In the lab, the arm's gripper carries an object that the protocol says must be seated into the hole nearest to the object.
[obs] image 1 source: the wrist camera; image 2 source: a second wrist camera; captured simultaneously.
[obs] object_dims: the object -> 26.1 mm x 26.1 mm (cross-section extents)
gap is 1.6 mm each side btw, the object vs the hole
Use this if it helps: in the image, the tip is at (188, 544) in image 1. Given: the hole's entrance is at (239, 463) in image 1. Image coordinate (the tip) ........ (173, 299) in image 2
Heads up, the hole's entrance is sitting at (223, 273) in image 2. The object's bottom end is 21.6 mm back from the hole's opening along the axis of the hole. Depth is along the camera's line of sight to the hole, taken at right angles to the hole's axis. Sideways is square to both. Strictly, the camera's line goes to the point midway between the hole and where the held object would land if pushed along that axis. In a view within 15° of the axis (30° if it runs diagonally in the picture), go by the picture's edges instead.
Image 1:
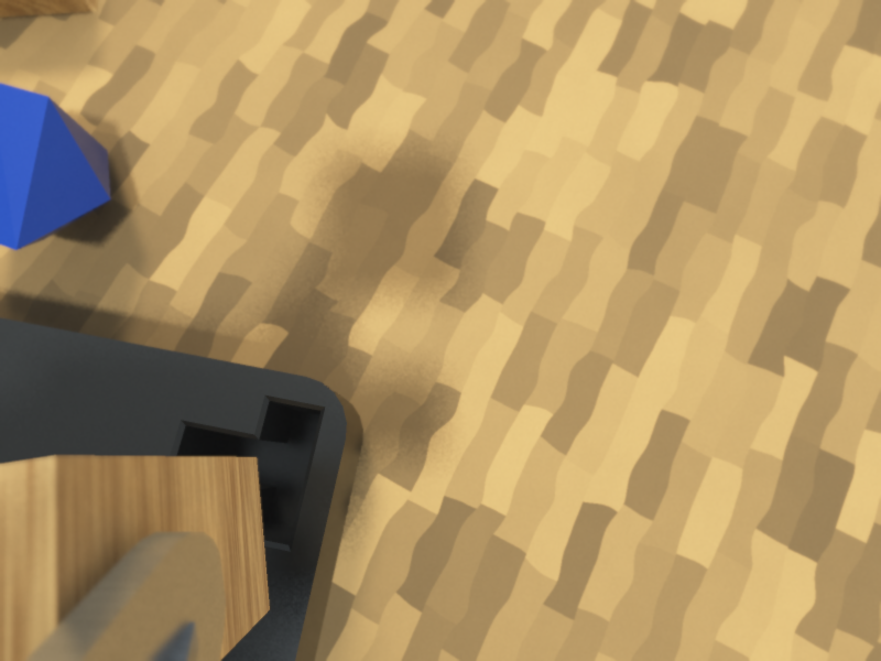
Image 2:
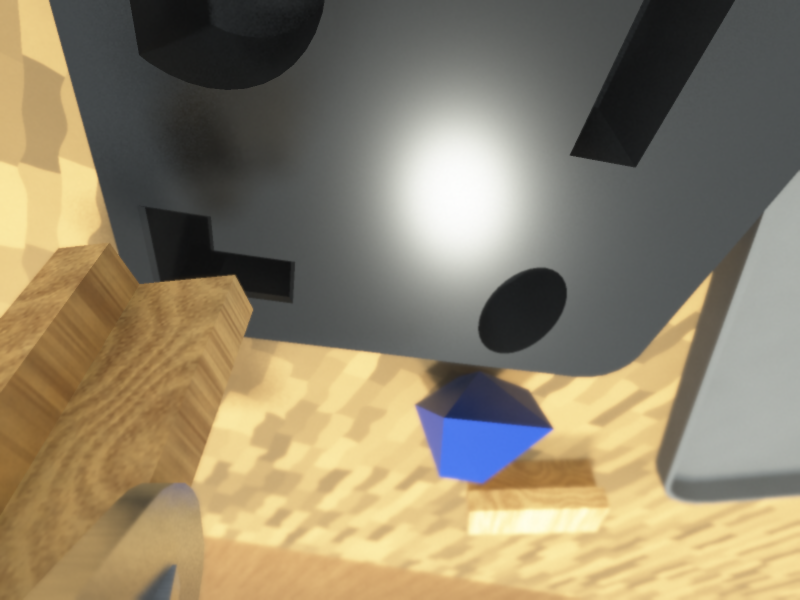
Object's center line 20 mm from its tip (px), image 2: (123, 396)
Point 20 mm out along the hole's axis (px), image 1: (201, 463)
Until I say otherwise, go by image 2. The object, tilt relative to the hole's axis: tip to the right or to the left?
Right
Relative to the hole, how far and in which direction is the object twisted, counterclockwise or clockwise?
It's twisted 20° counterclockwise.
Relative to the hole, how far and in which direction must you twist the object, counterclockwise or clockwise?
Twist it 20° clockwise.
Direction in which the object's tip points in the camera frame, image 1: [-0.04, 0.23, 0.97]
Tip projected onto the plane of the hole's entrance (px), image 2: (207, 223)
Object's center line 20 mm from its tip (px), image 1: (131, 565)
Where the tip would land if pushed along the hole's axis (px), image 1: (233, 529)
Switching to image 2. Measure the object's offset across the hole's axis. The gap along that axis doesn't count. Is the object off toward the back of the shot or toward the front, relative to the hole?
Toward the front
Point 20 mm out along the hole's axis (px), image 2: (197, 343)
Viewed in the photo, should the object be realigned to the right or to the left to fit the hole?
Right
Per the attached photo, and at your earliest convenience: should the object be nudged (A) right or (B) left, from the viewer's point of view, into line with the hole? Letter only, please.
A
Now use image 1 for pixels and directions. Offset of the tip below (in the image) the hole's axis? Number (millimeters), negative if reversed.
14
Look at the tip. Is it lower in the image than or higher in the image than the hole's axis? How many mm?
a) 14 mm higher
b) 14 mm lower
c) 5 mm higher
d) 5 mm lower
b
